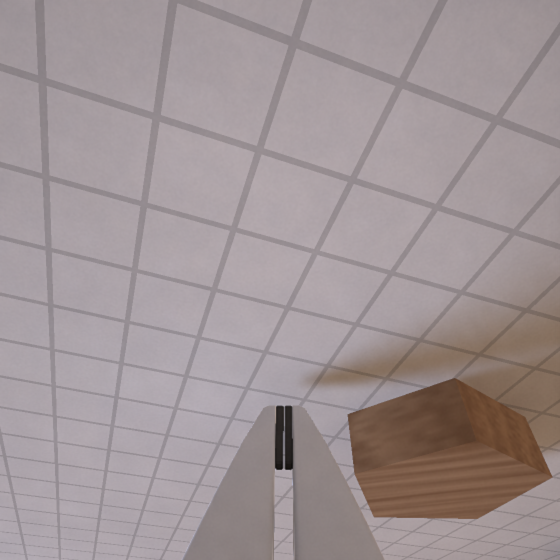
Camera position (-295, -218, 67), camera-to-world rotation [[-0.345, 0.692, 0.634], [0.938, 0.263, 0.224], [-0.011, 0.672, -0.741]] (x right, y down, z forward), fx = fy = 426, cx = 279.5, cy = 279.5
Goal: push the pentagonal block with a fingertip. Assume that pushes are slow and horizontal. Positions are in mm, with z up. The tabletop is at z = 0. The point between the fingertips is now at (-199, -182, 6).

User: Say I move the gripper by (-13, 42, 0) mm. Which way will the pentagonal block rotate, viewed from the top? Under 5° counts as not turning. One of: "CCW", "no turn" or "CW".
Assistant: CW
